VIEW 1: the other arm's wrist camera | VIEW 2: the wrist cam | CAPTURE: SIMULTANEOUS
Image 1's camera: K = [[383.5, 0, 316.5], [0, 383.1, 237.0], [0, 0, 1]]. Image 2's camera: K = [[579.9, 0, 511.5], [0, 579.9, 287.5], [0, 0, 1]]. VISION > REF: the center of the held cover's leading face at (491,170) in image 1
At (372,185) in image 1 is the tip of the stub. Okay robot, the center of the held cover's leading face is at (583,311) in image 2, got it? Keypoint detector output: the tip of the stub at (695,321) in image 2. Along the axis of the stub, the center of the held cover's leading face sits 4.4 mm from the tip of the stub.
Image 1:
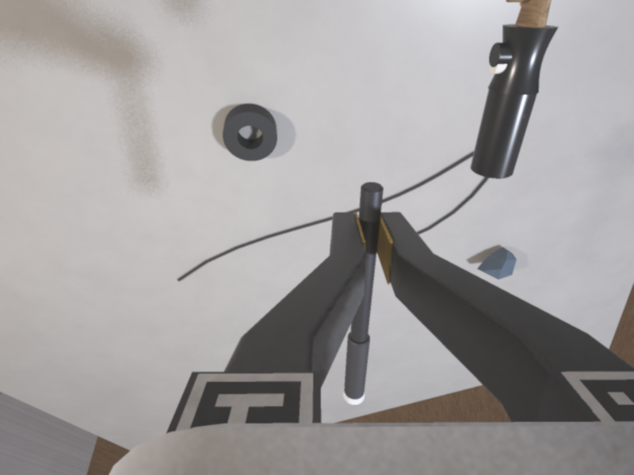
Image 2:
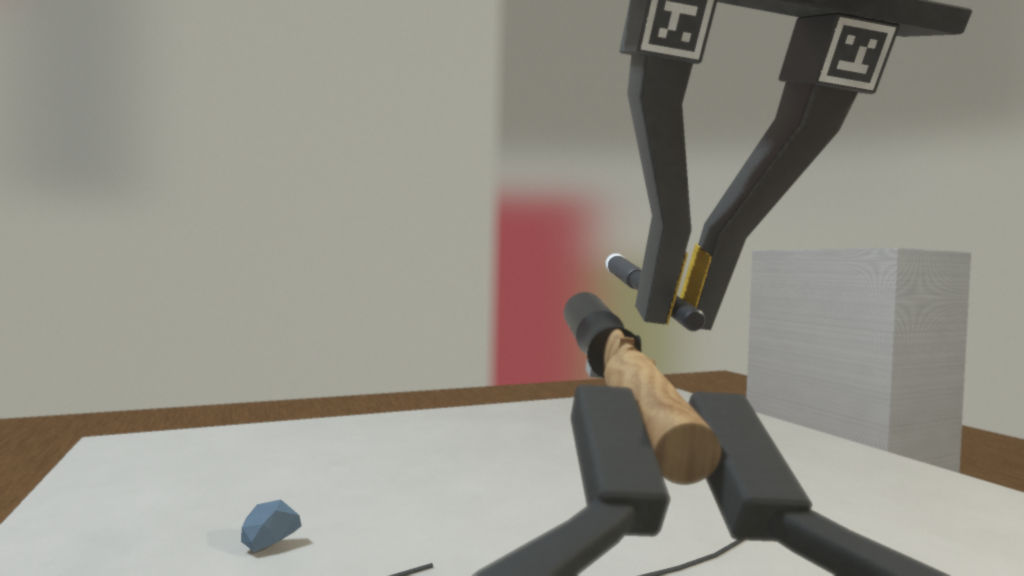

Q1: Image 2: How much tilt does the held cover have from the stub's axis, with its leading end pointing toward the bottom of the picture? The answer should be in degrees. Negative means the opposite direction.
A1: 0
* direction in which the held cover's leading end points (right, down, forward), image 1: [0.00, 0.84, 0.54]
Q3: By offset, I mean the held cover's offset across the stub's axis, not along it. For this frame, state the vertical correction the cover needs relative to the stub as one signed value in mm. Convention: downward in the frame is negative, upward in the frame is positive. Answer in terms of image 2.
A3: -4.3 mm
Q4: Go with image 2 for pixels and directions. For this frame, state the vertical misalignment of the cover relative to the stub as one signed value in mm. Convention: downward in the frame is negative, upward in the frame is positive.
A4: +4.3 mm
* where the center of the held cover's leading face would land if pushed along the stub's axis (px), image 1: (487,185)
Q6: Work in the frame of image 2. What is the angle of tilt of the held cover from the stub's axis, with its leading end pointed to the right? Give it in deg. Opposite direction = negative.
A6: 0
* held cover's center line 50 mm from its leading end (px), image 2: (631,377)
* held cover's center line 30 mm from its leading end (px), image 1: (522,53)
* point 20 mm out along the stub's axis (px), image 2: (724,342)
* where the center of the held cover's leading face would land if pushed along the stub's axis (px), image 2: (581,308)
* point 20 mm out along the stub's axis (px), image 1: (378,115)
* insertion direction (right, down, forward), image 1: [0.00, 0.84, 0.54]
